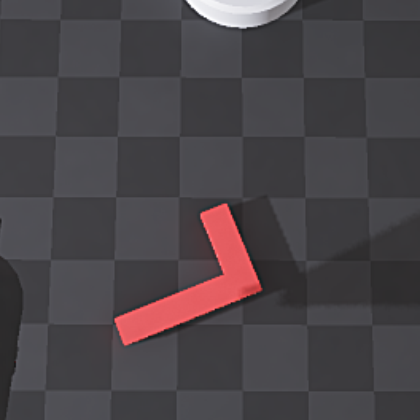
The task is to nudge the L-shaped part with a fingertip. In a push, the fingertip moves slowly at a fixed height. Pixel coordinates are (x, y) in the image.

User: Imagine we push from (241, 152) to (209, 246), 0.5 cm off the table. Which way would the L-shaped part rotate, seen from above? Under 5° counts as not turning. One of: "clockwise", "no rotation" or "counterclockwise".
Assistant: no rotation
